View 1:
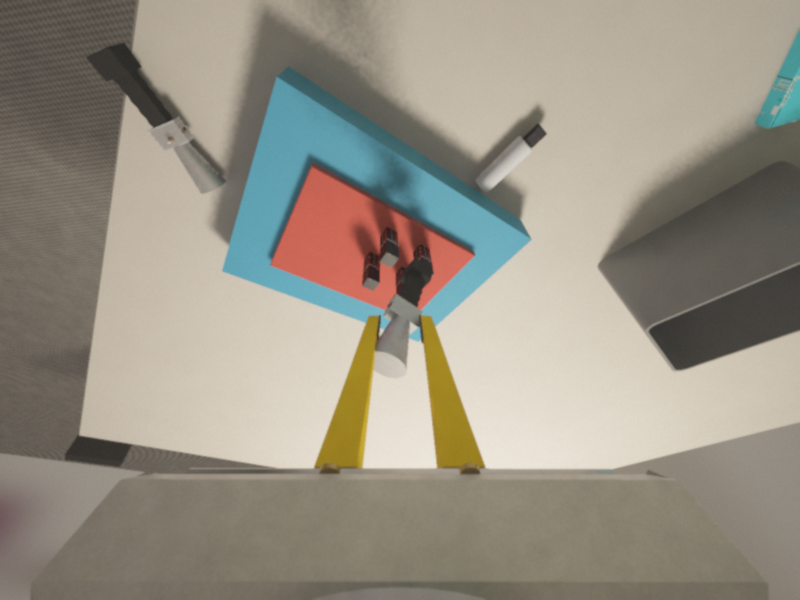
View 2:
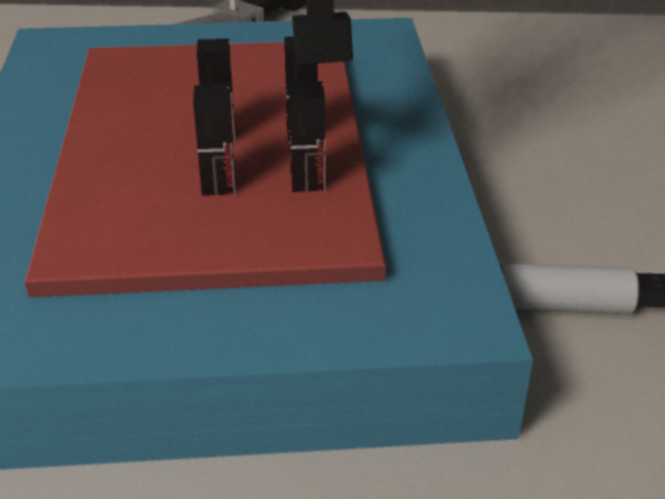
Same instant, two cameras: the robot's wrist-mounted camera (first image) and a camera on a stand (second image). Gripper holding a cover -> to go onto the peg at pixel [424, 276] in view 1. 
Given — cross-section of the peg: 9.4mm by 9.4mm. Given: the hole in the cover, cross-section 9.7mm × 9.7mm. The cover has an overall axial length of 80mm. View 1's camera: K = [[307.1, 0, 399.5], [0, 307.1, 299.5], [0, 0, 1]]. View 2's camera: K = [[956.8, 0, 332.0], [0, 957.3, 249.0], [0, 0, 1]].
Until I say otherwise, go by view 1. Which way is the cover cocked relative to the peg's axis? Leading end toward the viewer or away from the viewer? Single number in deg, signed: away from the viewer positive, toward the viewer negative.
8
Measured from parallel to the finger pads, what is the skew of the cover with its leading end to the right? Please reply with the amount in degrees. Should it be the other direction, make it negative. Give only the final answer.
13
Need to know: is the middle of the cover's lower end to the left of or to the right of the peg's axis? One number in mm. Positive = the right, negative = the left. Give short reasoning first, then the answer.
Leading end at (418, 270), peg at (424, 276)
Gap along the axis ≈ 4.4 mm
Pushed straight on, it lands at (417, 266)
Its miss has a component of 5.7 px to the left
Scale that way ≈ 1.46 px/mm
Offset = 5.7 / 1.46 = 3.9 mm
Answer: -3.9
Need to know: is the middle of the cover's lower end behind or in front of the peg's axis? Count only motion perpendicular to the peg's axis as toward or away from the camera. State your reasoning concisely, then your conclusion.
View 1: leading end at (418, 270), peg at (424, 276)
View 2: leading end at (323, 58), peg at (306, 89)
Let g be the gap along the axis, d the offset away from view 1's camera, and s the offset to the right in view 1
s ≈ -3.9 mm
In view 1 it looks -4.6 mm out along the axis: 0.67 g + 0.74 d + 0.01 s = -4.6
In view 2 it looks 8.5 mm out along the axis: 0.88 g - 0.32 d - 0.34 s = 8.5
Solving: g = 4.4 mm, d = -10.2 mm
Answer: in front
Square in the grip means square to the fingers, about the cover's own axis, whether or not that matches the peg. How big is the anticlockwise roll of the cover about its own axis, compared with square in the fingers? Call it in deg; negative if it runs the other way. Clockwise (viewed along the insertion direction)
-33
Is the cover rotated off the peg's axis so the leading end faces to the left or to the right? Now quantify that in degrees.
right, 14 deg
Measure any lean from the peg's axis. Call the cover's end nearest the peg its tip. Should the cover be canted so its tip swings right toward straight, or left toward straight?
Left
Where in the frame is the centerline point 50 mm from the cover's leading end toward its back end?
(401, 321)
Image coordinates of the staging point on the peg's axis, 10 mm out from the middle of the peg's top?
(426, 286)
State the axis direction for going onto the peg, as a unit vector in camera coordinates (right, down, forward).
[-0.03, -0.72, 0.69]
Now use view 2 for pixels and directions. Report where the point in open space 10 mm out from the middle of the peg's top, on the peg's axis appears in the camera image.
(306, 55)
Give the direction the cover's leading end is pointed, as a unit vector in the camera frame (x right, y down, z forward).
[0.07, 0.93, 0.37]
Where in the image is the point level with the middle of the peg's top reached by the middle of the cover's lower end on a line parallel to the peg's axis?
(323, 72)
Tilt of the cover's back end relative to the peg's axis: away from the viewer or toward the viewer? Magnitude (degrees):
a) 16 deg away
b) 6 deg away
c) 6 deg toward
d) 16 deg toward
a
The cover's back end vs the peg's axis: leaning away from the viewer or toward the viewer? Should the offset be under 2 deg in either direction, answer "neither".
away
